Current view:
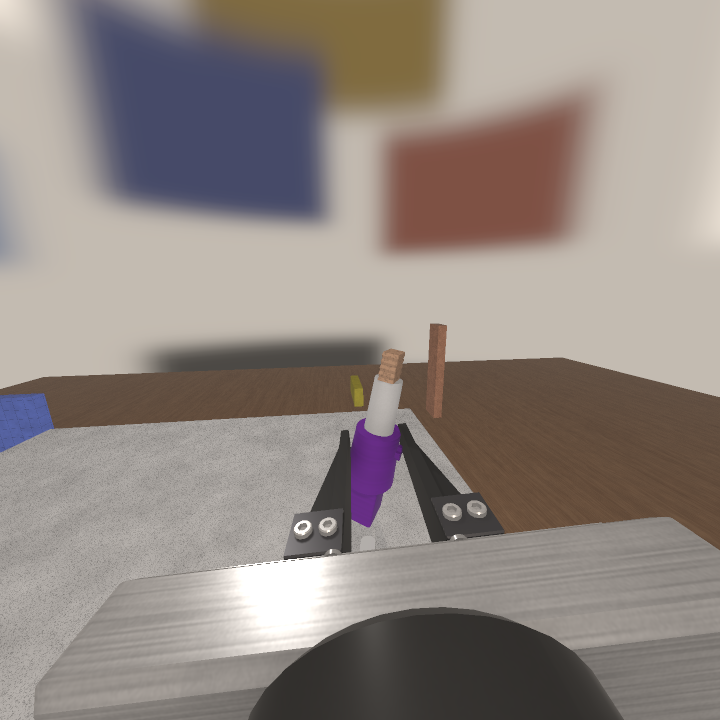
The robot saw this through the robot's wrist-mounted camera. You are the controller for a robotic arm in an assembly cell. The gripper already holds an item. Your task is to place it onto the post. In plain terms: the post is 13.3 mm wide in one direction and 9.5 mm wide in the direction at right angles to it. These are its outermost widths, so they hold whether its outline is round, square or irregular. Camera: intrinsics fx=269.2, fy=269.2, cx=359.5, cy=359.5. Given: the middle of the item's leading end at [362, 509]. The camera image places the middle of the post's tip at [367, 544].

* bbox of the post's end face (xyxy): [359, 535, 375, 554]
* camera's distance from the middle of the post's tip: 20.9 cm
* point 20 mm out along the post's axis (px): [364, 518]
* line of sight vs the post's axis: 43°
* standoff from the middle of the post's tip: 23.7 mm
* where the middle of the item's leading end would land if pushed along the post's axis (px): [366, 540]
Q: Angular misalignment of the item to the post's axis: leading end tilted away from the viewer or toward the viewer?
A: away
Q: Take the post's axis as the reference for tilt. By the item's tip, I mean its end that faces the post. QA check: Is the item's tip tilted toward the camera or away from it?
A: The tip is tilted 2° away from the camera.
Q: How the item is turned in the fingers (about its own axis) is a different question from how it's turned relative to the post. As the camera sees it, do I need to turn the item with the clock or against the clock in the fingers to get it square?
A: against
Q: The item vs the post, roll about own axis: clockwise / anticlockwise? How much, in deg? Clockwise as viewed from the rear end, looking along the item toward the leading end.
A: 18° clockwise
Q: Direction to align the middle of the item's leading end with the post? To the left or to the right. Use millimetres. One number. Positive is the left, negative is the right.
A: -0.5
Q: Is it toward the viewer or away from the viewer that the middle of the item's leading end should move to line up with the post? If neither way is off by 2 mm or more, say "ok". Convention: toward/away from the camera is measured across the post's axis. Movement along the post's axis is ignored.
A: toward
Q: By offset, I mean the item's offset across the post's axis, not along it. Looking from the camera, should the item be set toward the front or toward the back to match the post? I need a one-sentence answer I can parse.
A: It should be set toward the front.
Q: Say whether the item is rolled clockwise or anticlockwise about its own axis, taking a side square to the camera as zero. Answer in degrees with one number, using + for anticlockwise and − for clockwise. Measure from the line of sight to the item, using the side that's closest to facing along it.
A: -14
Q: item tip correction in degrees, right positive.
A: 16
